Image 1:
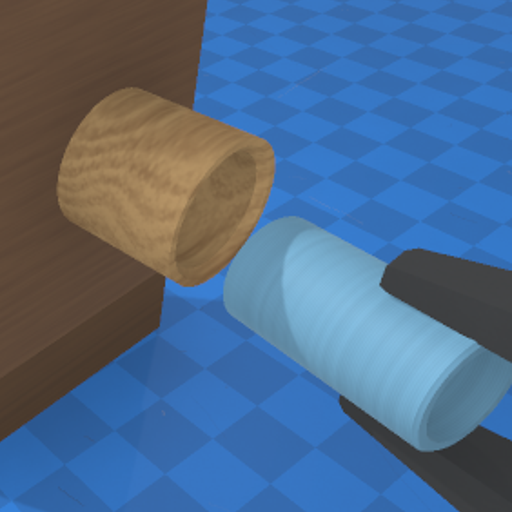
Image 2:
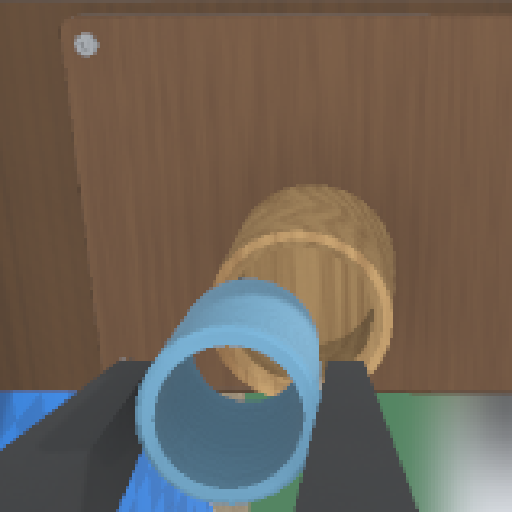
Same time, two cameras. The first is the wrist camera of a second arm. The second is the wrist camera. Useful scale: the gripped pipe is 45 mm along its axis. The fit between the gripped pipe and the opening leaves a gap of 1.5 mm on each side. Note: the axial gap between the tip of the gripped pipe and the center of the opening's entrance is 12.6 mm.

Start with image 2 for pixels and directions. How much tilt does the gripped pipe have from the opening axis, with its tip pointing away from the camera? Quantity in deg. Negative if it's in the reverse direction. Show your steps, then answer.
Tip at [249, 347]
30 mm back along its center line: [237, 389]
If it were straight, that would be at [219, 429]
The difference has a component of 40.8 px nearer to the camera
At about 5.84 px/mm, that's 40.8 / 5.84 = 7.0 mm
Its rear end leans asin(7.0 / 30) = 13° that way, so its tip points further from the camera
Answer: +13
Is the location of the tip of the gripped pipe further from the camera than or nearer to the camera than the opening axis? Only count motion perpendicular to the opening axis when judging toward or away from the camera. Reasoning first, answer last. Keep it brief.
Image 2: tip at [249, 347], opening at [299, 319]
Image 1: tip at [269, 269], opening at [223, 215]
Let g be the gap along the axis, d the offset away from image 2's camera, and s the offset to the right in image 2
s ≈ -7.4 mm
In image 2 it looks 7.2 mm out along the axis: 0.4 g + 0.92 d + 0.05 s = 7.2
In image 1 it looks 13.7 mm out along the axis: 0.91 g + 0.39 d - 0.15 s = 13.7
Solving: g = 12.7 mm, d = 2.7 mm
Answer: Further
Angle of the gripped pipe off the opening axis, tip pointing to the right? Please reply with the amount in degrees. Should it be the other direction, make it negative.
-1
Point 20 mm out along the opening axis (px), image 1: [308, 256]
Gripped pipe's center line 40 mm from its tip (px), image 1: [441, 377]
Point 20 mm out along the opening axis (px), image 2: [288, 364]
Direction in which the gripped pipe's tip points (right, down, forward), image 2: [-0.07, -0.17, 0.98]
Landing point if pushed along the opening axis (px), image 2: [258, 320]
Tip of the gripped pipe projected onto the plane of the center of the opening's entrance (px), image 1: [219, 243]
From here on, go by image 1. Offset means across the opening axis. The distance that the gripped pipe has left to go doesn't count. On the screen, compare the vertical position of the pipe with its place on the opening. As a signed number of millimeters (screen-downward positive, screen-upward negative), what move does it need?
-5.9 mm
